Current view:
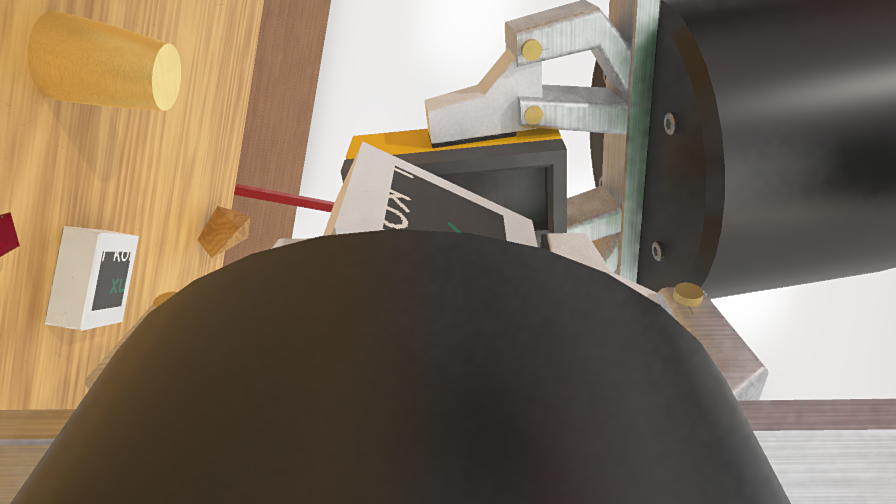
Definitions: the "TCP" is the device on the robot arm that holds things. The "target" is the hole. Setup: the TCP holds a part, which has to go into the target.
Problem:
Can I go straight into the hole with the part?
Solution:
Not yet. Roll the part 33.0° counterclockwise, as seen from its back end. Shift the part 6 mm right and 3 mm away from the camera. Then push it straight in.
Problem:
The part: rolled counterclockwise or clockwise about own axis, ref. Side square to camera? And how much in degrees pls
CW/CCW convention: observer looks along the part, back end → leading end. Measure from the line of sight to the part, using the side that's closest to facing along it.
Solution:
Clockwise, 23.6°
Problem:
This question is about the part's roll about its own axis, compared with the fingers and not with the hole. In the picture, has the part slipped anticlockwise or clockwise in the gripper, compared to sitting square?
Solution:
clockwise
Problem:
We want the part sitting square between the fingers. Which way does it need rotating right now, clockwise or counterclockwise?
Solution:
It needs rotating counterclockwise, by 28.8°.
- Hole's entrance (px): (457, 209)
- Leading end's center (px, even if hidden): (434, 208)
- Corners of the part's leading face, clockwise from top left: (365, 144), (527, 220), (496, 265), (340, 197)
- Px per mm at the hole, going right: 4.1
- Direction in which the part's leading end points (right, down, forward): [0.01, -0.55, 0.84]
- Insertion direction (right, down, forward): [0.00, -0.54, 0.84]
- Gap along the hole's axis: 5 mm
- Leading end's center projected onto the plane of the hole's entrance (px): (435, 198)
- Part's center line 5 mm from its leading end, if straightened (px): (434, 219)
